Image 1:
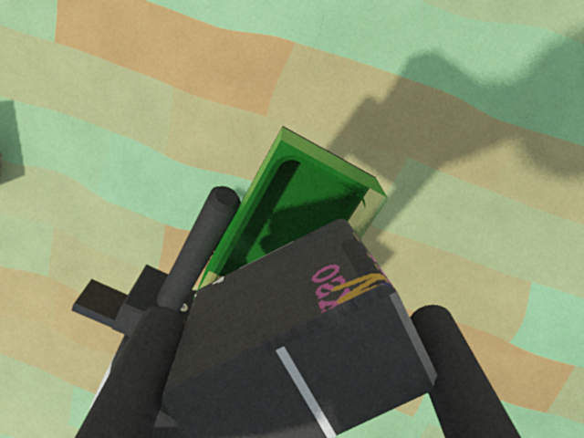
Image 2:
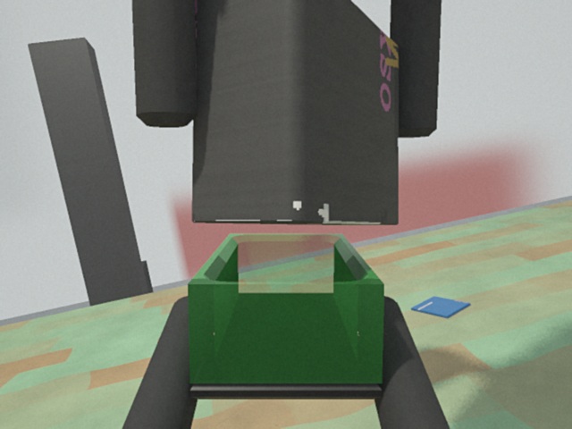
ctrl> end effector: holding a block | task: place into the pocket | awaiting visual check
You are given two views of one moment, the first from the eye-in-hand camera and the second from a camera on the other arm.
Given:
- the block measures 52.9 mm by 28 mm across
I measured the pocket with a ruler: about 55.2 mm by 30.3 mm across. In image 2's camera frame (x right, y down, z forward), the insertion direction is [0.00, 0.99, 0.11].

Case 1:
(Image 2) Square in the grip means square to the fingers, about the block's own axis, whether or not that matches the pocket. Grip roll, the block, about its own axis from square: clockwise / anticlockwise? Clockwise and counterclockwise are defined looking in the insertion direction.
Anticlockwise

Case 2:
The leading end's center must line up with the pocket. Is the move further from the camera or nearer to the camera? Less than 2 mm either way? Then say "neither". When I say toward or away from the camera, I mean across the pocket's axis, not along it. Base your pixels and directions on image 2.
Further

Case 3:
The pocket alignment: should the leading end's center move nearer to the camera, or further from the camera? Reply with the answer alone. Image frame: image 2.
Further

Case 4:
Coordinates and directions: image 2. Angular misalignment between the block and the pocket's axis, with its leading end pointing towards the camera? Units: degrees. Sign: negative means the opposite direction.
8

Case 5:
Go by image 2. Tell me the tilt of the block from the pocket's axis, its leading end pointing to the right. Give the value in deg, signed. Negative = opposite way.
0

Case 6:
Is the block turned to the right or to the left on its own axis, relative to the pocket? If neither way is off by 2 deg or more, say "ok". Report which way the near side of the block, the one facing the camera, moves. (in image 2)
Left

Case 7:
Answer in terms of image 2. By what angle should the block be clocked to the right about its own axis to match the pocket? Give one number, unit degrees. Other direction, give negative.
35
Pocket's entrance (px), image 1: x=286, y=251
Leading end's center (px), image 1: x=288, y=291
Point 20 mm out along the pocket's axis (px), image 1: x=284, y=283
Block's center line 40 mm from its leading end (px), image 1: x=298, y=365
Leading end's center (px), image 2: x=307, y=224
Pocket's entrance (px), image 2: x=285, y=251
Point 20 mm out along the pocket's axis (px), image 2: x=285, y=175
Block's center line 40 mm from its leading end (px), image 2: x=308, y=60
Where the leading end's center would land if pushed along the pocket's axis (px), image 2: x=307, y=258
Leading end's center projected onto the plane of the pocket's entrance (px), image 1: x=288, y=277
